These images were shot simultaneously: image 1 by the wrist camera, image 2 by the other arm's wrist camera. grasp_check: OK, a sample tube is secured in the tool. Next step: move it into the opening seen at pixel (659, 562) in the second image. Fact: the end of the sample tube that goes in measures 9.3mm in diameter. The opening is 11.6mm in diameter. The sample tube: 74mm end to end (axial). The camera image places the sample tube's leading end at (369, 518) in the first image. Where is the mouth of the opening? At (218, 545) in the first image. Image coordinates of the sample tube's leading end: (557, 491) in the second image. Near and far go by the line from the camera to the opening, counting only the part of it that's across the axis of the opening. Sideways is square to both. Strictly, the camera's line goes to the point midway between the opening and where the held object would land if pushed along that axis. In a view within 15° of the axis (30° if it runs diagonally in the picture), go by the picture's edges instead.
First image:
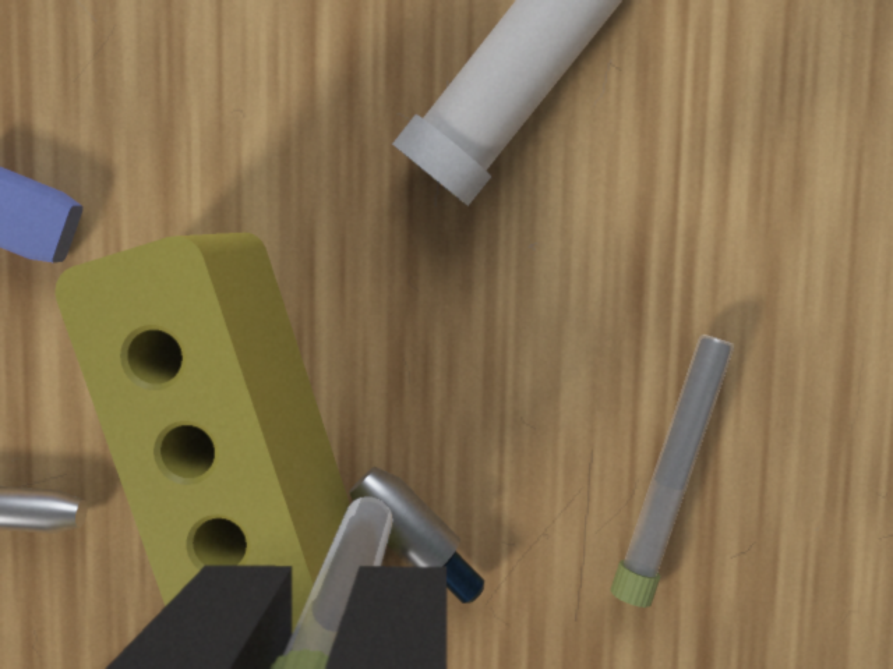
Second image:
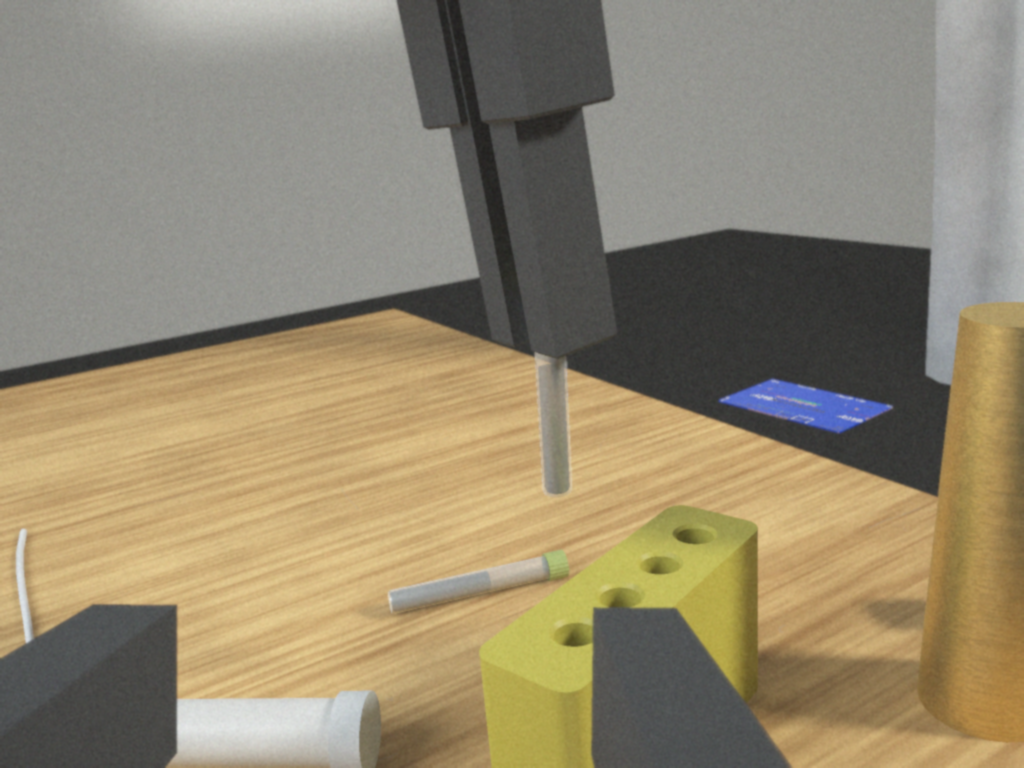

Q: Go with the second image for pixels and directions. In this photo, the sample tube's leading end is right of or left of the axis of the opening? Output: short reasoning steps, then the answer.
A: Tip at (557, 491), opening at (659, 562)
Gap along the axis ≈ 15.0 mm
Pushed straight in, it lands at (560, 534)
Its miss has a component of 97.1 px left
Scale that way ≈ 3.27 px/mm
Offset = 97.1 / 3.27 = 29.7 mm
=> Left
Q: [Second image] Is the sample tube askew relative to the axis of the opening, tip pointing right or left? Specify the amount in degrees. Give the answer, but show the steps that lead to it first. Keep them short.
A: Tip at (557, 491)
30 mm back along its center line: (552, 401)
If it were straight, that would be at (551, 401)
The difference has a component of 1.8 px right
At about 3.28 px/mm, that's 1.8 / 3.28 = 0.5 mm
Its tail end leans asin(0.5 / 30) = 1° that way, so its tip points left
=> Left, 1°
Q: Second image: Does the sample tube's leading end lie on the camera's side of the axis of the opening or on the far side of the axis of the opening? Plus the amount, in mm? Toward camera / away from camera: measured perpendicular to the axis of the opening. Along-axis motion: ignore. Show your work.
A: The second image: tip at (557, 491), opening at (659, 562)
The first image: tip at (369, 518), opening at (218, 545)
Let g be the gap along the axis, d the offset away from the second image's camera, and s the offset to the right in the second image
s ≈ -29.7 mm
In the second image it looks 22.0 mm out along the axis: 0.87 g + 0.49 d + 0.03 s = 22.0
In the first image it looks 19.8 mm across the axis (right is positive): 1.0 d + 0.01 s = 19.8
Solving: g = 15.0 mm, d = 20.1 mm
=> Far side, 20.1 mm
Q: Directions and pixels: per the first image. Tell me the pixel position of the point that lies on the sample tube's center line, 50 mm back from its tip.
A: (327, 635)
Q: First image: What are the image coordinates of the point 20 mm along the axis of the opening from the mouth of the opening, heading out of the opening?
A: (190, 581)
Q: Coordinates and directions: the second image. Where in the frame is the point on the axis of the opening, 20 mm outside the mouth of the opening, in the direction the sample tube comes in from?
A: (657, 500)
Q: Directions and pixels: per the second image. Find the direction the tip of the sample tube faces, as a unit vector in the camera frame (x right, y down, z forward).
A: [0.06, 0.95, 0.30]
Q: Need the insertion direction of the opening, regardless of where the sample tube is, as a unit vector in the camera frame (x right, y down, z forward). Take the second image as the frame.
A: [0.08, 0.95, 0.30]
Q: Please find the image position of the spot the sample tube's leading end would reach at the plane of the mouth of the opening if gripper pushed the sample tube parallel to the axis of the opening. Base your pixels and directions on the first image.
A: (377, 495)
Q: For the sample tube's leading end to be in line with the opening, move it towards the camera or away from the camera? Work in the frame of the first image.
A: Away
